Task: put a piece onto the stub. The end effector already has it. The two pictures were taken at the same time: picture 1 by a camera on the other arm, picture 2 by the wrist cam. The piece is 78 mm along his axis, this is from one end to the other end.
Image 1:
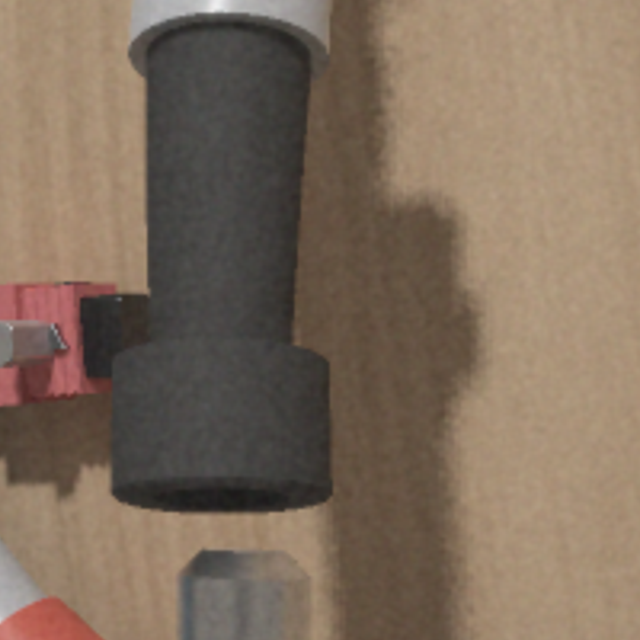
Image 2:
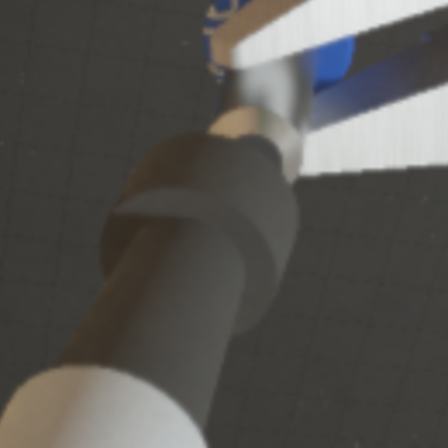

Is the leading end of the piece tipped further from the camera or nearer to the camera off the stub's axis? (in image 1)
nearer
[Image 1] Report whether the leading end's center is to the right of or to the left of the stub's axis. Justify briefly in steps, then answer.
Leading end at (221, 498), stub at (244, 550)
Gap along the axis ≈ 3.9 mm
Pushed straight on, it lands at (220, 547)
Its miss has a component of 23.7 px to the left
Scale that way ≈ 12.77 px/mm
Offset = 23.7 / 12.77 = 1.9 mm
Final answer: left
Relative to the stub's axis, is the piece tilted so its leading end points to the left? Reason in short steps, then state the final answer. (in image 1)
Leading end at (221, 498)
30 mm back along its center line: (225, 145)
If it were straight, that would be at (237, 128)
The difference has a component of 11.4 px to the left
At about 11.85 px/mm, that's 11.4 / 11.85 = 1.0 mm
Its rear end leans asin(1.0 / 30) = 2° that way, so its leading end points to the right
Final answer: no
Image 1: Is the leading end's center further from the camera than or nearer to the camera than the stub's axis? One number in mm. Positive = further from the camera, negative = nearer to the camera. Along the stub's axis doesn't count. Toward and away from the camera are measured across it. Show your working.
Image 1: leading end at (221, 498), stub at (244, 550)
Image 2: leading end at (213, 206), stub at (252, 161)
Let g be the gap along the axis, d the offset away from image 1's camera, and s the offset to the right in image 1
s ≈ -1.9 mm
In image 1 it looks 4.0 mm out along the axis: 1.0 g + 0.03 d = 4.0
In image 2 it looks -2.9 mm across the axis (right is positive): -0.85 d - 0.53 s = -2.9
Solving: g = 3.9 mm, d = 4.6 mm
Final answer: +4.6
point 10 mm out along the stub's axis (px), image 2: (242, 207)
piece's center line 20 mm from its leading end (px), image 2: (162, 322)
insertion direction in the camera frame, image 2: [-0.01, -0.42, 0.91]
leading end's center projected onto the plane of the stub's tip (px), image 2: (218, 189)
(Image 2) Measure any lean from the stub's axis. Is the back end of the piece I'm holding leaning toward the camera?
No.
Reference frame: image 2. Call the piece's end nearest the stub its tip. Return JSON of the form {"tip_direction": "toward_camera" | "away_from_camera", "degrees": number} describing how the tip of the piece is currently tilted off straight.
{"tip_direction": "toward_camera", "degrees": 6}
